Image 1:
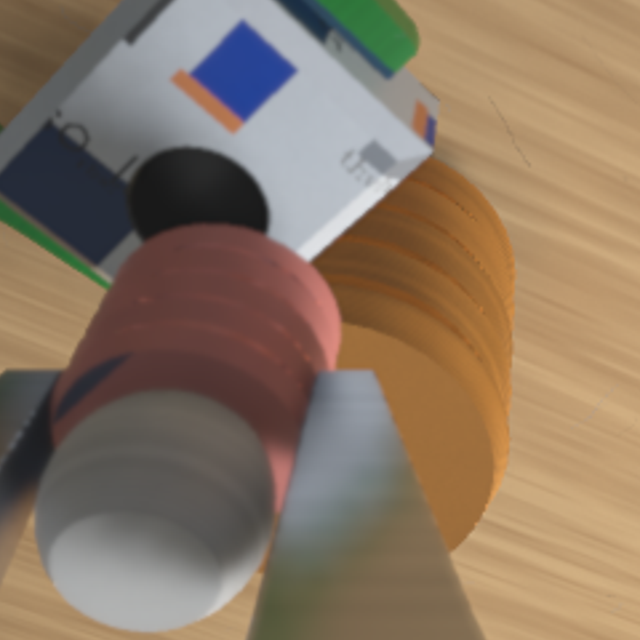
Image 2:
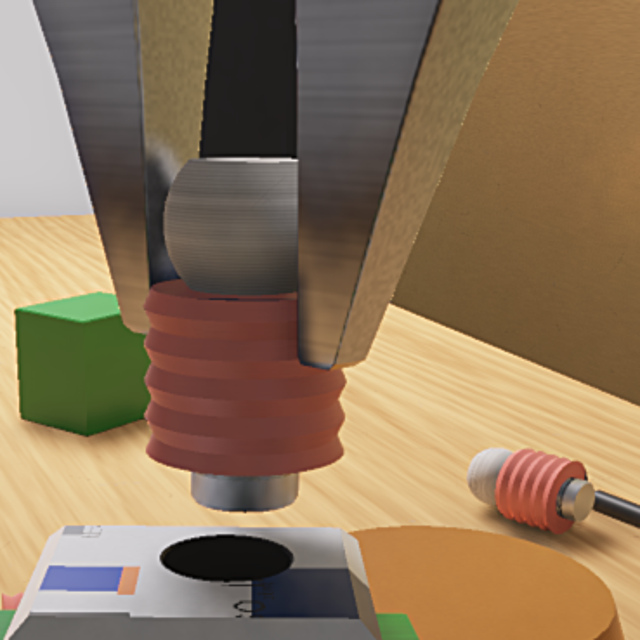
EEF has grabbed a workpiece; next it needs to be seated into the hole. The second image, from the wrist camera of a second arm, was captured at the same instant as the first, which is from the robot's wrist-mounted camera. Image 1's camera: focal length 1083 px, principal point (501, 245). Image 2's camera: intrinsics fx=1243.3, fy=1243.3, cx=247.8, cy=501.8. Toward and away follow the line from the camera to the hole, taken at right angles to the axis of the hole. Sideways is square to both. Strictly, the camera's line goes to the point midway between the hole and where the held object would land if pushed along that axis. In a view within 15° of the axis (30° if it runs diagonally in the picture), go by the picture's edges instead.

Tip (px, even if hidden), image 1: (236, 292)
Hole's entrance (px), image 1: (198, 211)
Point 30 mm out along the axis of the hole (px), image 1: (106, 390)
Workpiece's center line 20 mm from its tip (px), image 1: (191, 418)
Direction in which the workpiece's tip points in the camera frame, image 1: [-0.01, -0.51, 0.86]
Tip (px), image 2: (244, 497)
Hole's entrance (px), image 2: (226, 557)
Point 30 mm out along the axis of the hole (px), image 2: (228, 284)
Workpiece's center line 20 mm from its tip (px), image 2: (246, 324)
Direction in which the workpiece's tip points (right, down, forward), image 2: [-0.01, 0.96, 0.29]
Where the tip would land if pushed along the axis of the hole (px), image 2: (244, 533)
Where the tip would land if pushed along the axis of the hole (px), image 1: (245, 270)

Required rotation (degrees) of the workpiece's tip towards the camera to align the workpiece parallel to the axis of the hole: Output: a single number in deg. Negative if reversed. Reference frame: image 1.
-0.3

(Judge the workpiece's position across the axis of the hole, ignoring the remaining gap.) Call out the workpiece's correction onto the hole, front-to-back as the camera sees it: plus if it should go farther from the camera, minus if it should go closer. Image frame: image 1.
-4.4 mm

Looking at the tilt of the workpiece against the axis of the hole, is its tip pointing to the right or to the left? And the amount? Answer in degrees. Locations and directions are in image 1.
1.1 degrees left
